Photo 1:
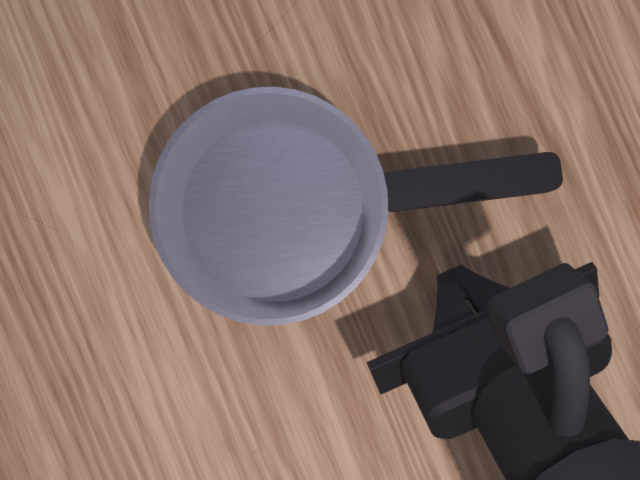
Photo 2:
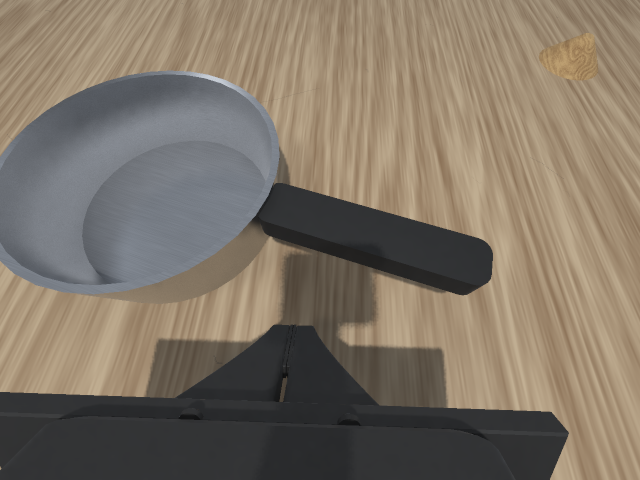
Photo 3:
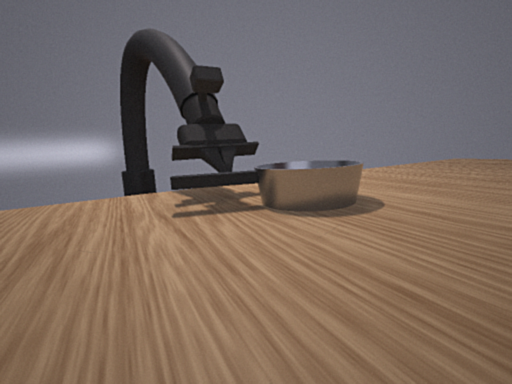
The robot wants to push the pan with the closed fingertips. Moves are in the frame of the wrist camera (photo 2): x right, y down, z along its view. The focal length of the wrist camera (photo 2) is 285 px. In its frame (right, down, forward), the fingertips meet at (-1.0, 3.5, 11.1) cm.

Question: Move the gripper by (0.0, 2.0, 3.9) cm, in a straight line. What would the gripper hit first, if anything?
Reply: The table

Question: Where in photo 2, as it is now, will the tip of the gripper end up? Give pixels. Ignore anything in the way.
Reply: (299, 343)

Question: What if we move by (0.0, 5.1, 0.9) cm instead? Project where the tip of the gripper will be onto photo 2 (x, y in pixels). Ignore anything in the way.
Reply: (295, 444)

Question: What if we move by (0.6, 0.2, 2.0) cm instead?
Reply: (309, 320)

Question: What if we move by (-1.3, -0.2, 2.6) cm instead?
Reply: (271, 308)
